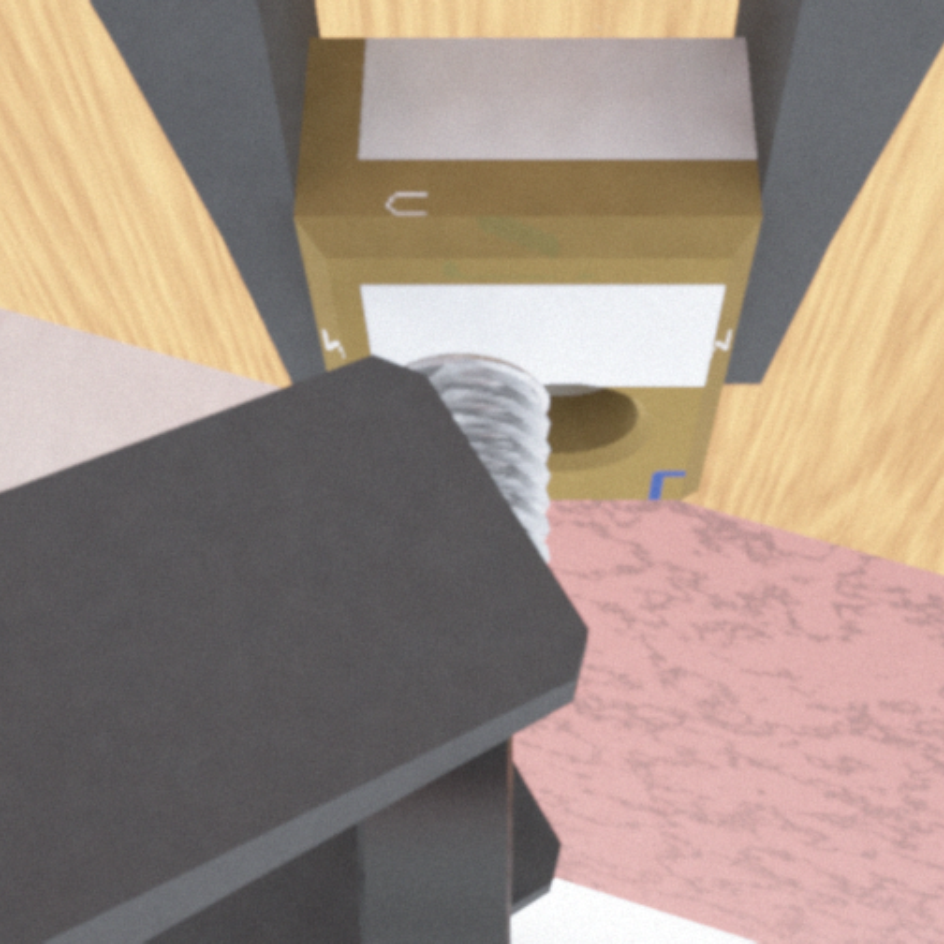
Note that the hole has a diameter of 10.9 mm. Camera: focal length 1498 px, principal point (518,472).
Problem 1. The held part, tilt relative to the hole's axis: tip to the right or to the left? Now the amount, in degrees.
Right, 1°
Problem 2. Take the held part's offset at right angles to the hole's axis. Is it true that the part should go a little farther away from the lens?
Yes
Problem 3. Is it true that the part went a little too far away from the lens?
No
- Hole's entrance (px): (563,429)
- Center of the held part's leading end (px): (463,395)
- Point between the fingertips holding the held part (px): (504,652)
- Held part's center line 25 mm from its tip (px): (449,830)
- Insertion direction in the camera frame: [0.00, -0.88, 0.47]
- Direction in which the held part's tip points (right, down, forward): [0.01, -0.89, 0.46]
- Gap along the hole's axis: 9.1 mm
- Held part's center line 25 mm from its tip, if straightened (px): (454,830)
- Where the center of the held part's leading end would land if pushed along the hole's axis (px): (465,264)
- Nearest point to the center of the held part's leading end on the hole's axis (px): (564,544)
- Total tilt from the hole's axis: 1°
